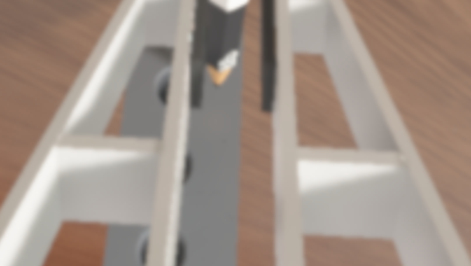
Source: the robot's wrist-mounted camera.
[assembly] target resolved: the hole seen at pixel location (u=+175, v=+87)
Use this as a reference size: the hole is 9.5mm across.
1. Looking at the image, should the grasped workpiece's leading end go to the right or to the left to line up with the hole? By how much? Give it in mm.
10.2 mm left
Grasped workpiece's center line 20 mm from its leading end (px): (220, 53)
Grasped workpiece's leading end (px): (216, 85)
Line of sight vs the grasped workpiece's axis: 21 degrees
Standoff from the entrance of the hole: 3.9 mm
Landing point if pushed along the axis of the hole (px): (215, 91)
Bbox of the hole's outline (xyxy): [156, 69, 194, 106]
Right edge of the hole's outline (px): (194, 90)
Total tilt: 1 degree
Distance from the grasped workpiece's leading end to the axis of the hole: 10.2 mm
